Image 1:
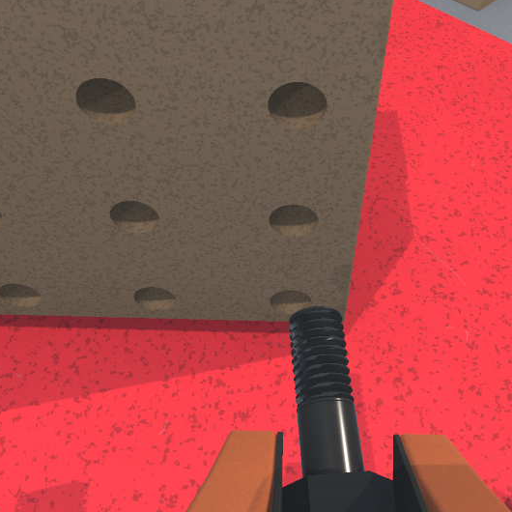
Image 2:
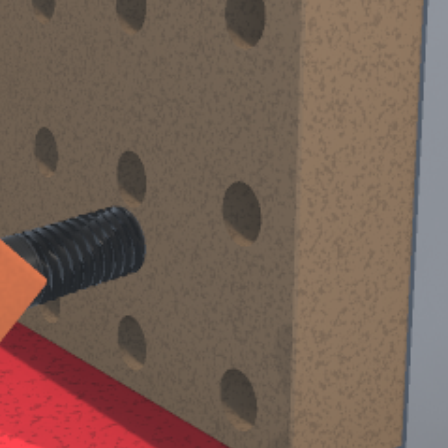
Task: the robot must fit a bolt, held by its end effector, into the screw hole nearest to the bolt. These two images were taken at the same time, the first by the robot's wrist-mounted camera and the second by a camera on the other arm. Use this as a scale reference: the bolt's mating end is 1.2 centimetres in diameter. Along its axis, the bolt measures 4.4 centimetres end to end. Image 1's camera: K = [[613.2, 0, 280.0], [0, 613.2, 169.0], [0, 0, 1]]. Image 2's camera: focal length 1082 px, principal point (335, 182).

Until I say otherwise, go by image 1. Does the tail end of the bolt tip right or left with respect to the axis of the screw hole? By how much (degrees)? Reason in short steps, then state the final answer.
Tip at (314, 317)
30 mm back along its center line: (332, 465)
If it were straight, that would be at (317, 460)
The difference has a component of 15.4 px right
At about 5.38 px/mm, that's 15.4 / 5.38 = 2.9 mm
Its tail end leans asin(2.9 / 30) = 6° that way, so its tip points left
Answer: Right, 6°

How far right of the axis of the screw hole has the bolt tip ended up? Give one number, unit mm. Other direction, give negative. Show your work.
Tip at (314, 317), screw hole at (293, 220)
Gap along the axis ≈ 27.4 mm
Pushed straight in, it lands at (313, 221)
Its miss has a component of 19.6 px right
Scale that way ≈ 4.0 px/mm
Offset = 19.6 / 4.0 = 4.9 mm
Answer: 4.9

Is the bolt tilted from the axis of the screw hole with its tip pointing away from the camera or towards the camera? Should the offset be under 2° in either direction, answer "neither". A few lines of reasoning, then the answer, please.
Tip at (314, 317)
30 mm back along its center line: (332, 465)
If it were straight, that would be at (317, 460)
The difference has a component of 6.4 px away from the camera
At about 1.96 px/mm, that's 6.4 / 1.96 = 3.3 mm
Its tail end leans asin(3.3 / 30) = 6° that way, so its tip points towards the camera
Answer: Towards
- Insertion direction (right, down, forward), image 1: [0.02, -0.71, 0.70]
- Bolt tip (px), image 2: (125, 238)
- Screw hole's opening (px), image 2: (241, 214)
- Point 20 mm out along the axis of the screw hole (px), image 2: (148, 227)
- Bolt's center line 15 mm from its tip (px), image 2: (47, 262)
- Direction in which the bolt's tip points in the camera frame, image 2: [0.69, -0.22, 0.69]
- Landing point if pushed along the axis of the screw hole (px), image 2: (257, 218)
